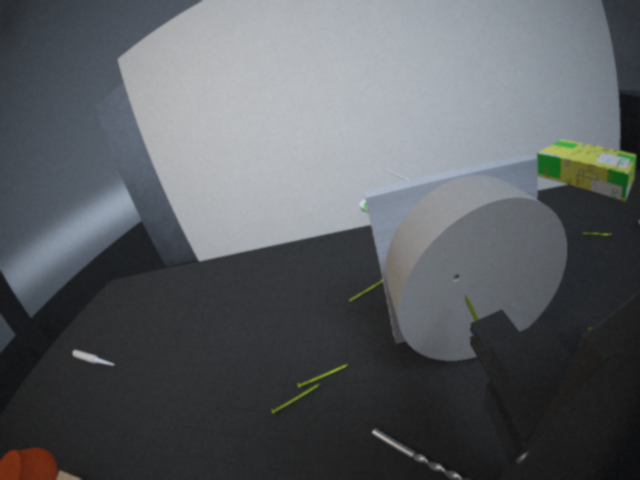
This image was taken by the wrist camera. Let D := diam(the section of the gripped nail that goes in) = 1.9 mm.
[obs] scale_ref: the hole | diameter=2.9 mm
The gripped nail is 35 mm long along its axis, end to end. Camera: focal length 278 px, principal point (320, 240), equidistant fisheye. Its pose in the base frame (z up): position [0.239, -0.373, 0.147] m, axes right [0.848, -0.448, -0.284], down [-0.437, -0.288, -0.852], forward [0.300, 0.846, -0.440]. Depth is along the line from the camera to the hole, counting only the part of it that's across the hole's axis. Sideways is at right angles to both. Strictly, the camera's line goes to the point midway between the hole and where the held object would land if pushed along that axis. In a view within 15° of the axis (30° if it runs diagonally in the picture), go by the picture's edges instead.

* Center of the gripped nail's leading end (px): (464, 295)
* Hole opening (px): (456, 277)
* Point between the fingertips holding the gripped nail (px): (485, 326)
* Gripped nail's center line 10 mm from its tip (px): (473, 312)
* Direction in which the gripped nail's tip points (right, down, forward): [0.06, -0.51, 0.86]
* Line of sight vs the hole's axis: 44 degrees
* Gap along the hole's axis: 6 mm
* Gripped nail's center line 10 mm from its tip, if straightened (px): (474, 311)
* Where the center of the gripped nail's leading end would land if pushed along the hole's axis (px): (459, 286)

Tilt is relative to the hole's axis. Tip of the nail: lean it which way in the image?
Left

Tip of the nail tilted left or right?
Right

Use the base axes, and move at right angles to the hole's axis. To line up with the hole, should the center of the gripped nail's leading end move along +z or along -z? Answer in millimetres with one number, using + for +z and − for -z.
+5

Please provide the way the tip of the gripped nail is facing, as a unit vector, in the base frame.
[0.53, 0.85, 0.04]

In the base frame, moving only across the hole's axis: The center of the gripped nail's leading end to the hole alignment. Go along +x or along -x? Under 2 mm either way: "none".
none

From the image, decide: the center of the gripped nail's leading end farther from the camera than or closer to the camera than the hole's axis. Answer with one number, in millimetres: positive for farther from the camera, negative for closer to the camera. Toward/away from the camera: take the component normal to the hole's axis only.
+5

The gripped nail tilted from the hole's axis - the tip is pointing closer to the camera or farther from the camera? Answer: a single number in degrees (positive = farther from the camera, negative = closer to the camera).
-1
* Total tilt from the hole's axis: 4 degrees
